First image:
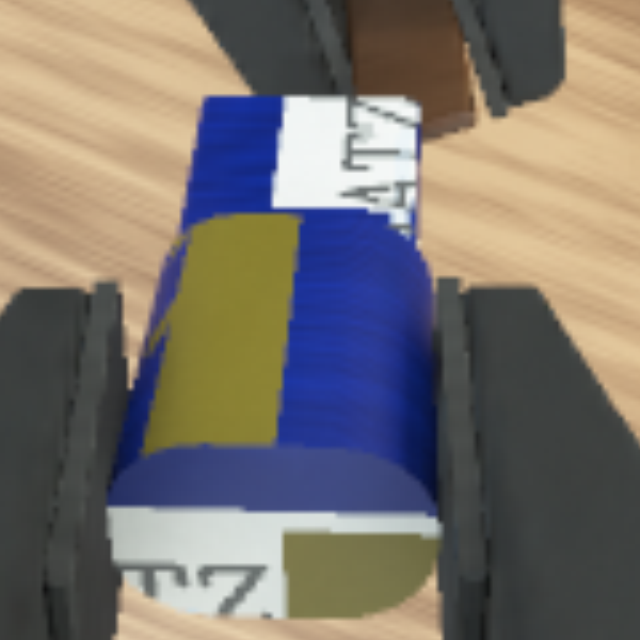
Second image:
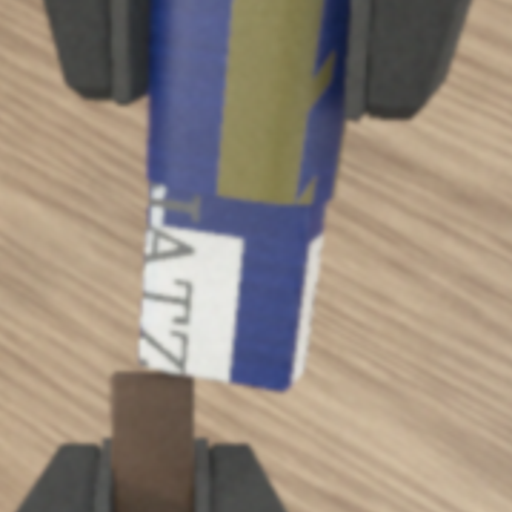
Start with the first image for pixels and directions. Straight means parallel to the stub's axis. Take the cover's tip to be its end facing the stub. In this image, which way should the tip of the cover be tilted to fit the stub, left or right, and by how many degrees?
Left, 6 degrees
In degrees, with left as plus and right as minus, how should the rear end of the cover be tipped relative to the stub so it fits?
-6°
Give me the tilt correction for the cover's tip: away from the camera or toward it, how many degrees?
Toward the camera, 4°
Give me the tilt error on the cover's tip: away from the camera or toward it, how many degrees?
Away from the camera, 4°
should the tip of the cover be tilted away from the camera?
no
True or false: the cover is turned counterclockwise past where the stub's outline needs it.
False
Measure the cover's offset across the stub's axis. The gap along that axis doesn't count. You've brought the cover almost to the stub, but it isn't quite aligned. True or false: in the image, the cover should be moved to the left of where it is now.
False
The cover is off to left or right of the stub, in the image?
Left
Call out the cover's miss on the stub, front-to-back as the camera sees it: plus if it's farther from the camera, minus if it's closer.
-1.2 mm
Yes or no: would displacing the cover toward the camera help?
No
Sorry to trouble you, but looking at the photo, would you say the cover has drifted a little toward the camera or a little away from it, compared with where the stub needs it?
toward
